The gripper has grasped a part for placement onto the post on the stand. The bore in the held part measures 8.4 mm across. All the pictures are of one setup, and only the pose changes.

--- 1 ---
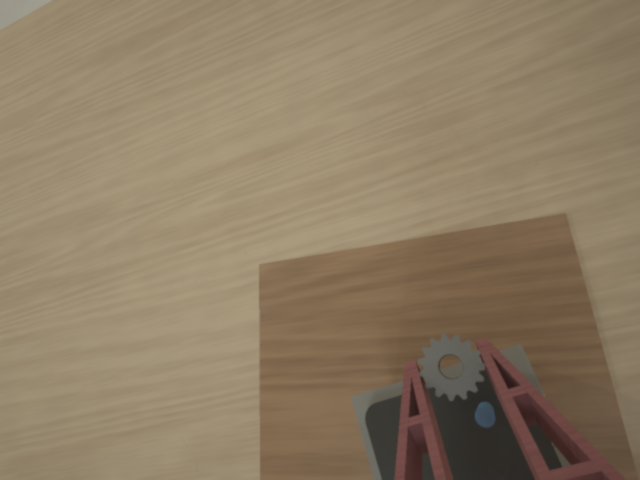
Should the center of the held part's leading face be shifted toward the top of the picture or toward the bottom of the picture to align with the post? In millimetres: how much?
18 mm down

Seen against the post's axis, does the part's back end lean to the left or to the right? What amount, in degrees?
3.0 degrees right

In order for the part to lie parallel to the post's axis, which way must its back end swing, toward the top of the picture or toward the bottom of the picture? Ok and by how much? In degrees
2.0 degrees up

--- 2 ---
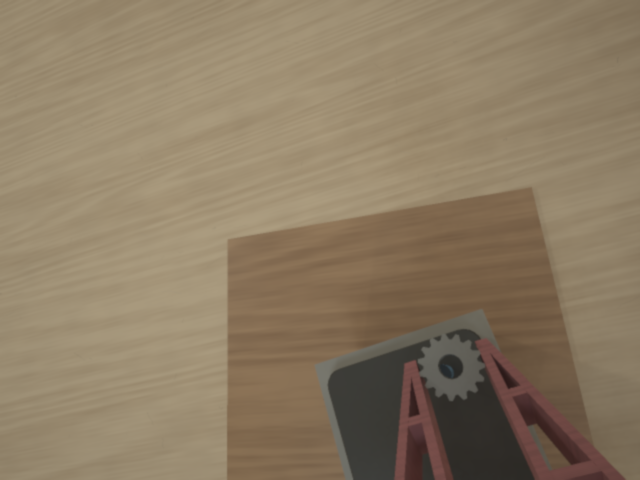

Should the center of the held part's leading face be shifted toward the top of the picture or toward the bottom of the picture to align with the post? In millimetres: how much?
3 mm down

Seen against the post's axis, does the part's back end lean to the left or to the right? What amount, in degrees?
0.0 degrees

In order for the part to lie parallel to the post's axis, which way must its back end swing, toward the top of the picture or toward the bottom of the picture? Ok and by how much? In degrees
0.0 degrees

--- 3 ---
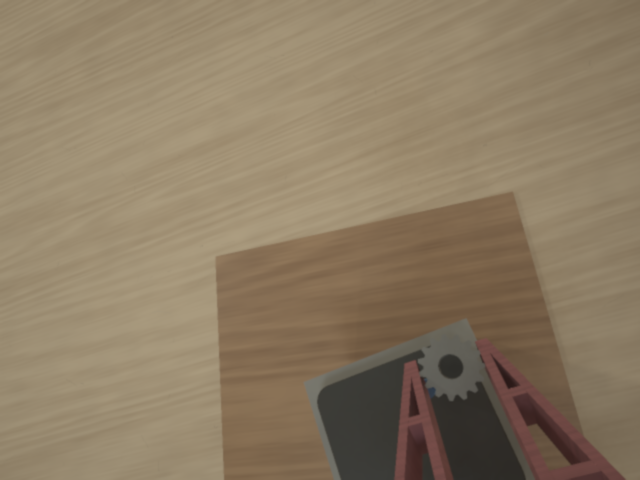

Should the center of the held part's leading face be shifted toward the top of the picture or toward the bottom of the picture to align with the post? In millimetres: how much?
8 mm down

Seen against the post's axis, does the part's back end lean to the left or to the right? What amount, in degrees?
0.0 degrees

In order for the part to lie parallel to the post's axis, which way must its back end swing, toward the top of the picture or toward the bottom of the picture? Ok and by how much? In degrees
0.0 degrees

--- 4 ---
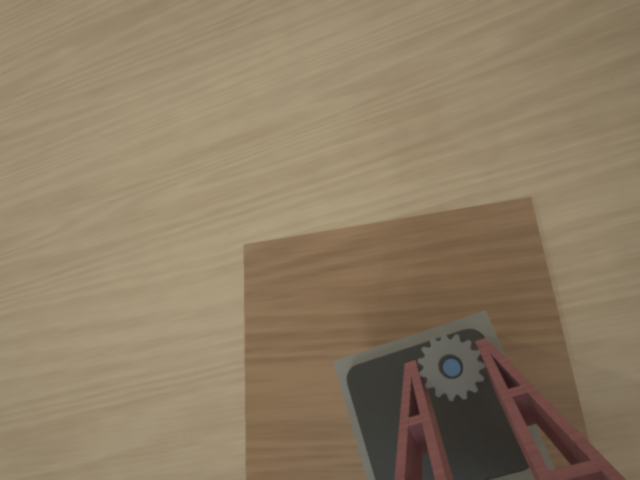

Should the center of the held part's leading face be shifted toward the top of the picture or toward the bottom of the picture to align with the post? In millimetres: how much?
0 mm

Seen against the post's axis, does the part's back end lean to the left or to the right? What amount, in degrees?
0.0 degrees

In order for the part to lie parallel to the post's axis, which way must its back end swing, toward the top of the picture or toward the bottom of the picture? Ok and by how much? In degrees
0.0 degrees

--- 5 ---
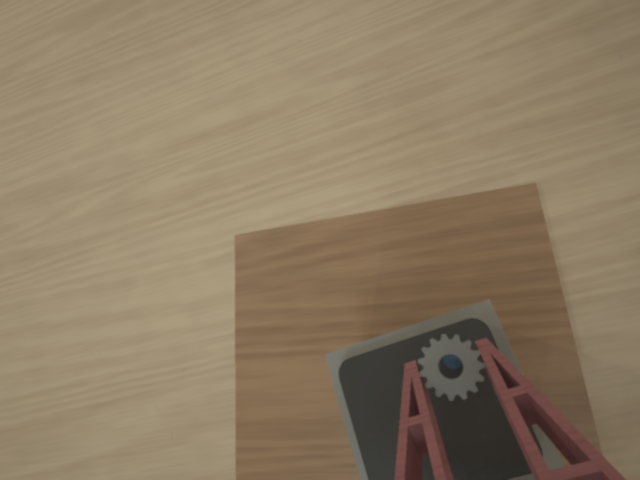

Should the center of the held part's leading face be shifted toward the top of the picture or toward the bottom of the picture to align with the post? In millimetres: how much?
3 mm up

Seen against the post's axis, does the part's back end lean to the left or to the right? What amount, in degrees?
0.1 degrees right

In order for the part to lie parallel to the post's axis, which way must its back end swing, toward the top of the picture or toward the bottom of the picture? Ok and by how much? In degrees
0.0 degrees

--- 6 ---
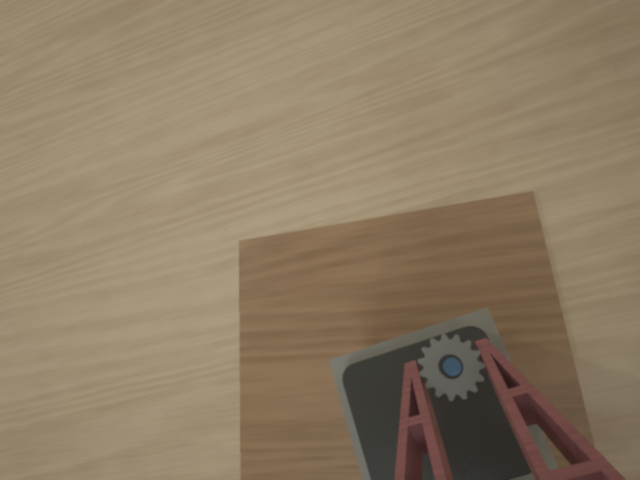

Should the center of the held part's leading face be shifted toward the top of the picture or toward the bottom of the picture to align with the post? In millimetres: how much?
0 mm

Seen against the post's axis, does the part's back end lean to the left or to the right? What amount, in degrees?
0.0 degrees

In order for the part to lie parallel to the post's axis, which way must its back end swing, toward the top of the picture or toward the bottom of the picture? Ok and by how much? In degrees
0.0 degrees
